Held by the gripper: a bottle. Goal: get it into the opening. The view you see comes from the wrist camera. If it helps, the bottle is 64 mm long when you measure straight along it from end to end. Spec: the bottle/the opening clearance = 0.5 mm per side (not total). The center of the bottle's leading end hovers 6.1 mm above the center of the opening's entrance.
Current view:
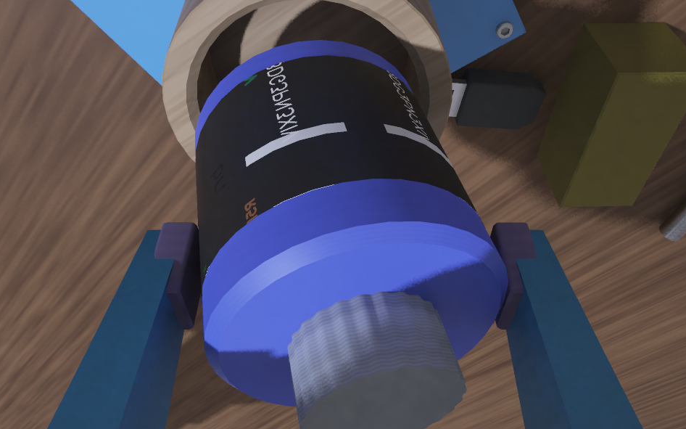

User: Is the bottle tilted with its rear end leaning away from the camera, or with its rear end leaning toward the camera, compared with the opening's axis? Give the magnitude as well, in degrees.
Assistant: toward, 1 degree
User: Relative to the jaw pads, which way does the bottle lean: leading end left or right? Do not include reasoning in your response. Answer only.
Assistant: left
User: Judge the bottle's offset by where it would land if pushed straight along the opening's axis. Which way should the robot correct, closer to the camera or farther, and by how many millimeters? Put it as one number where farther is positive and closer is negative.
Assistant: -2.9 mm
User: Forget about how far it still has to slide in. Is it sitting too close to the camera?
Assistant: No
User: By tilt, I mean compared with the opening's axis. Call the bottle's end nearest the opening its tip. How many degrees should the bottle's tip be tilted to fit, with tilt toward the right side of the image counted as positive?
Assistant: 10°
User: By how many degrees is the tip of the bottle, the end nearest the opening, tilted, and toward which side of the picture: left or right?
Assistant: 10° to the left
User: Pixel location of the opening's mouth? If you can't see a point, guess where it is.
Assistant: (309, 111)
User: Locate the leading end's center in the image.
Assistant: (309, 138)
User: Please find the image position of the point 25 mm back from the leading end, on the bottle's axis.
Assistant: (331, 219)
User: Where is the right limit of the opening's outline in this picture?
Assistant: (419, 113)
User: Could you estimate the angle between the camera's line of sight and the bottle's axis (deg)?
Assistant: 39 degrees
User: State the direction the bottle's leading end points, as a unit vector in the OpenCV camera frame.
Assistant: [-0.21, -0.71, 0.67]
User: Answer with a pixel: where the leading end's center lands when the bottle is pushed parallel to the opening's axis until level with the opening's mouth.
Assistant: (309, 121)
